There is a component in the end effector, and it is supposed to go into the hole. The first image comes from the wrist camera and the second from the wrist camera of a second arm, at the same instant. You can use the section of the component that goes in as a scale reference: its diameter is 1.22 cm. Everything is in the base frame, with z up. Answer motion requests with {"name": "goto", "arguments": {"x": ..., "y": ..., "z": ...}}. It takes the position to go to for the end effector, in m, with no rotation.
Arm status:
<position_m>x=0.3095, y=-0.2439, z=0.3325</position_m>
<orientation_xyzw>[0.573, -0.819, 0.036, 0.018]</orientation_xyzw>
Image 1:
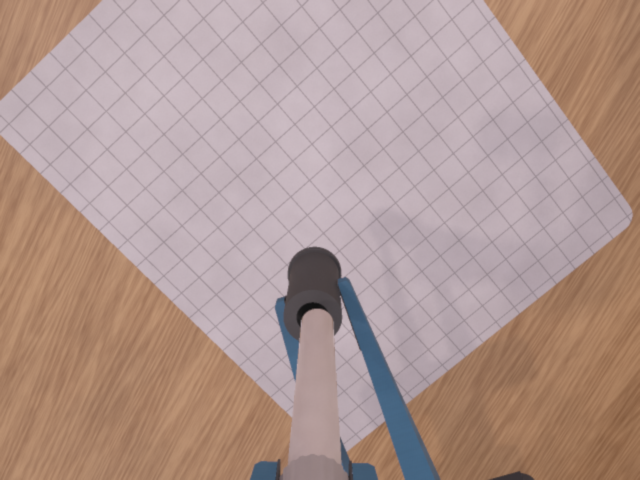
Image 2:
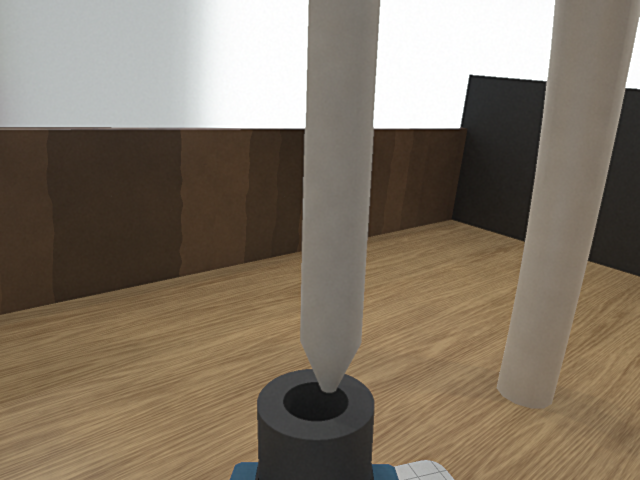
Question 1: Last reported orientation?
[0.573, -0.819, 0.036, 0.018]
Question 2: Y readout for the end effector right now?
-0.2439 m
